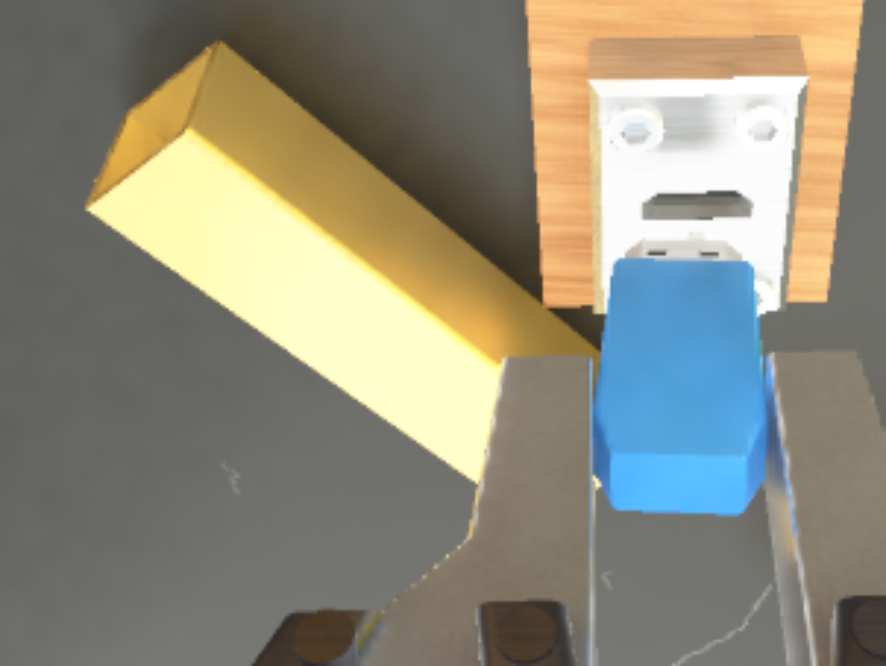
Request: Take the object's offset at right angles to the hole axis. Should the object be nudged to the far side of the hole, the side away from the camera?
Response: Yes
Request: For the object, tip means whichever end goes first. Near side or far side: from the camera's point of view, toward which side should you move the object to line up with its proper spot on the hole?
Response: Far side
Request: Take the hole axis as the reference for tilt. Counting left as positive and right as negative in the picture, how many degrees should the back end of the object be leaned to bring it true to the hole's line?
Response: -2.5°
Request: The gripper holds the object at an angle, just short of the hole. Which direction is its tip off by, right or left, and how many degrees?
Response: Right, 2.5 degrees
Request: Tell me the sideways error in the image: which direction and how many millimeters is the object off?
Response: Left, 2.3 mm
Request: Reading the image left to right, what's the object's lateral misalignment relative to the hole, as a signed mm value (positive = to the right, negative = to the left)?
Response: -2.3 mm
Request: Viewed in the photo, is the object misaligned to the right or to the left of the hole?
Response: Left
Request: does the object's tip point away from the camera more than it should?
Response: yes
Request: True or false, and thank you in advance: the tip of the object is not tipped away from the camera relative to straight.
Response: False
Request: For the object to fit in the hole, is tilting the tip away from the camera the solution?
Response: No
